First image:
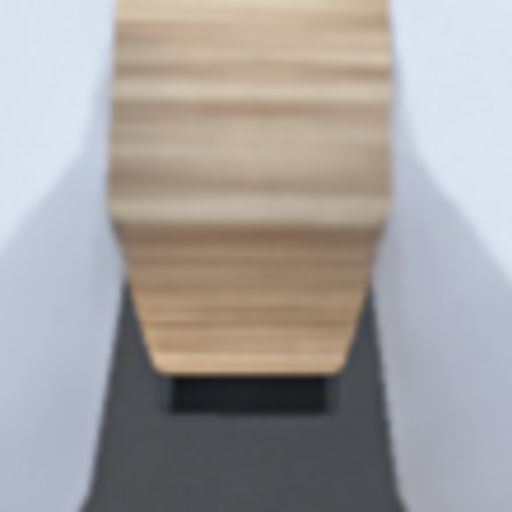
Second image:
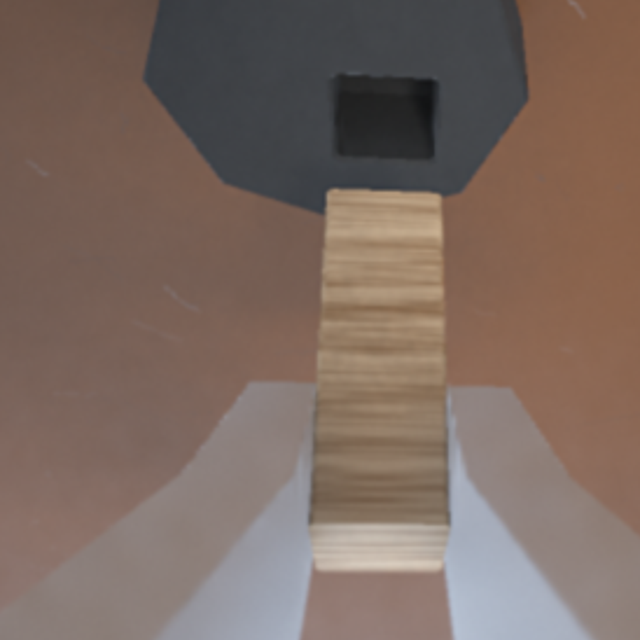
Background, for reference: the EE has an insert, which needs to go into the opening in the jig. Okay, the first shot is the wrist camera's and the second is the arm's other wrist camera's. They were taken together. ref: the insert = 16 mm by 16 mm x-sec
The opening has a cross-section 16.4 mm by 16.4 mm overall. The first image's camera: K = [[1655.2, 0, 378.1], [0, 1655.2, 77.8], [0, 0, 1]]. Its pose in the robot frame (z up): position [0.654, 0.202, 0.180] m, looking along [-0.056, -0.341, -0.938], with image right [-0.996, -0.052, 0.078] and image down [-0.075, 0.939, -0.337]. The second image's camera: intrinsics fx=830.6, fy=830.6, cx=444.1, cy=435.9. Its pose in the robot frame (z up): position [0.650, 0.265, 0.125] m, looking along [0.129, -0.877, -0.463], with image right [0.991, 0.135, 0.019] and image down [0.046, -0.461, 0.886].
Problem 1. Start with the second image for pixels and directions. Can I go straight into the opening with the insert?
Yes. It's lined up and straight, so guide it straight in.
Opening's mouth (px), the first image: [250, 329]
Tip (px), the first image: [250, 277]
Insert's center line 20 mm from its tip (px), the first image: [250, 217]
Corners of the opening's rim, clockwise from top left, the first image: [168, 246], [334, 248], [333, 414], [162, 414]
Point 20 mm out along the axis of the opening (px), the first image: [251, 284]
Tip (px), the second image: [384, 230]
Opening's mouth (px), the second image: [385, 122]
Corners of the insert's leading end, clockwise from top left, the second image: [326, 189], [442, 193], [434, 267], [331, 264]
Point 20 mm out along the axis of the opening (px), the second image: [383, 218]
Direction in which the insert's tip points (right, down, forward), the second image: [-0.02, -0.89, 0.46]
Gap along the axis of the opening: 22.4 mm
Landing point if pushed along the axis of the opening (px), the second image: [386, 122]
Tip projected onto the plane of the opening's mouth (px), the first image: [249, 328]
